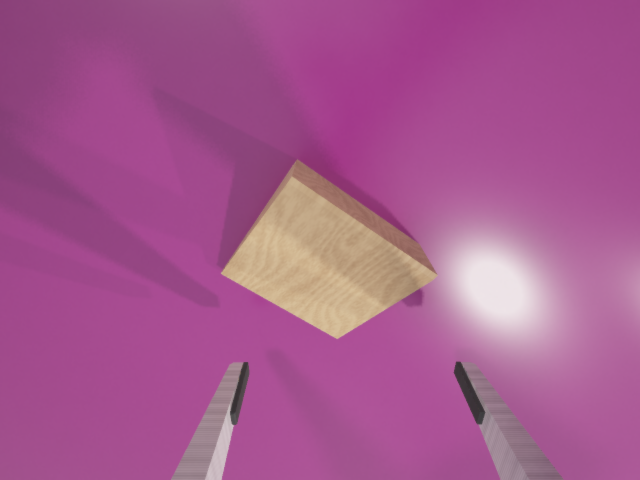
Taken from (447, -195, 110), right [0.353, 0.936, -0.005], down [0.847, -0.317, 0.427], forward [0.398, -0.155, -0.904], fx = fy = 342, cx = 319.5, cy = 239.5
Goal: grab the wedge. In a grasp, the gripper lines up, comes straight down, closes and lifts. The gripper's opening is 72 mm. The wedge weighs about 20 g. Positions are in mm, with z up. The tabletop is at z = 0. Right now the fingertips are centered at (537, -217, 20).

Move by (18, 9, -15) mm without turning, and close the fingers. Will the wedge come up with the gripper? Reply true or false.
false

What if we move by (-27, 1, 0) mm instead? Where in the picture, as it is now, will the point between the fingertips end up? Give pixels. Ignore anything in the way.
(327, 307)

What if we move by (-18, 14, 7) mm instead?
(377, 331)

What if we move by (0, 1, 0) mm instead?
(353, 366)

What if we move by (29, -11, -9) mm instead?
(347, 405)

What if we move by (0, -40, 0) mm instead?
(248, 394)

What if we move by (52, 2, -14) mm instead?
(391, 423)

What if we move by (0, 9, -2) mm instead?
(376, 355)
